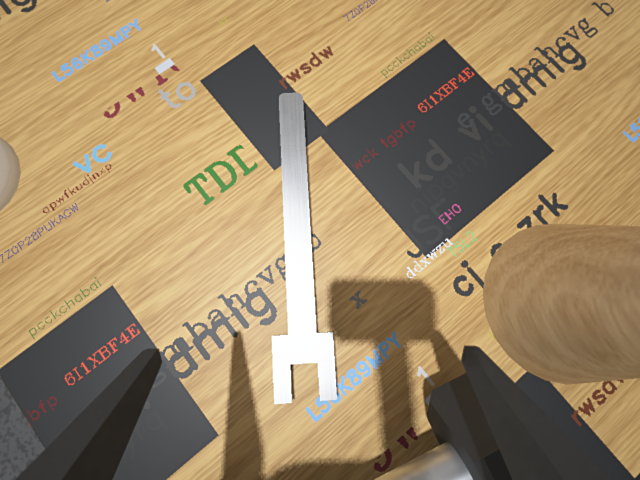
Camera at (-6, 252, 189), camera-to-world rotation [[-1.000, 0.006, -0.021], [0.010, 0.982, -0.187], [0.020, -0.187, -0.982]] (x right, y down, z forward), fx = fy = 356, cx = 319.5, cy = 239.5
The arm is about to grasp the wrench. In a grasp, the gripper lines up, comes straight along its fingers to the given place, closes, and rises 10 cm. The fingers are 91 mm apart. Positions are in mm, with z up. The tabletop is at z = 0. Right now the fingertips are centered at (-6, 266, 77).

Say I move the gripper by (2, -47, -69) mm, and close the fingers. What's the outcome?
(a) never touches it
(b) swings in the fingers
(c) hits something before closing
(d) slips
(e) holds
e
